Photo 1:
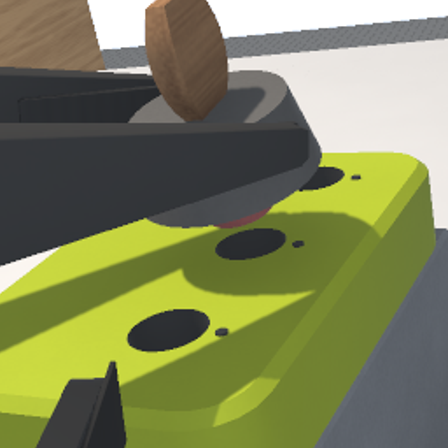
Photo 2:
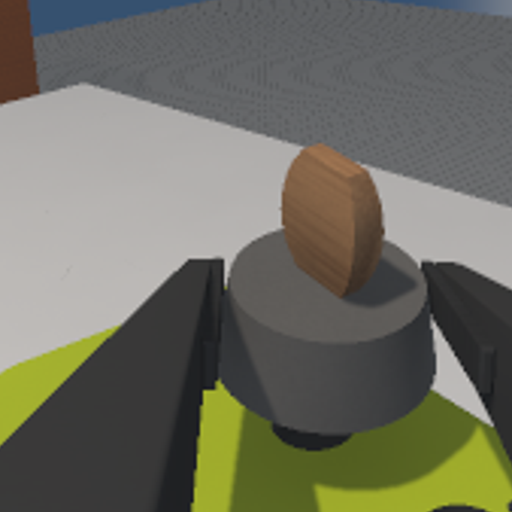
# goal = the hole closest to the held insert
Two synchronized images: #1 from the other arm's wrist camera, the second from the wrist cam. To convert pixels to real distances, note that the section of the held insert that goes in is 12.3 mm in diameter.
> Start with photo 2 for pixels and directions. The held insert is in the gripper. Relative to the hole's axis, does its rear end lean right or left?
right
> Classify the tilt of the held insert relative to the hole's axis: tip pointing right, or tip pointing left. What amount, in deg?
left, 3°
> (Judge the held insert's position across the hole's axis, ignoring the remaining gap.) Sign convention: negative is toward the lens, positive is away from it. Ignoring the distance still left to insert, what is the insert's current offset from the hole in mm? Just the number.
-1.0
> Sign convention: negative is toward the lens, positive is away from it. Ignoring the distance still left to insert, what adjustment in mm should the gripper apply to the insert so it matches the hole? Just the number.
1.0
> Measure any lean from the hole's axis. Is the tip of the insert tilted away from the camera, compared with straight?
Yes
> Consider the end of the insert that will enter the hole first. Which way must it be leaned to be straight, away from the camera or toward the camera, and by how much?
Toward the camera, 8°
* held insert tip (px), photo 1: (240, 209)
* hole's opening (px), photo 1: (250, 243)
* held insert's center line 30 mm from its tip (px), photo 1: (184, 40)
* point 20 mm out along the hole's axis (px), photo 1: (228, 133)
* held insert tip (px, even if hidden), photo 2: (320, 385)
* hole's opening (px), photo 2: (312, 422)
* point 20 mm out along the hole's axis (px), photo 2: (310, 303)
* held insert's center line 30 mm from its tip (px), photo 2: (331, 207)
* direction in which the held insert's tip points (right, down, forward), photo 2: [0.00, 0.89, 0.46]
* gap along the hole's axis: 7.2 mm
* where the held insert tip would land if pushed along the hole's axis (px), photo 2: (320, 426)
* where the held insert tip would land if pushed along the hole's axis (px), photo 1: (248, 247)
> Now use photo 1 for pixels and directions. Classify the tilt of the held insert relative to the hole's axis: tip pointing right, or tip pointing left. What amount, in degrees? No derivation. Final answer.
right, 6°
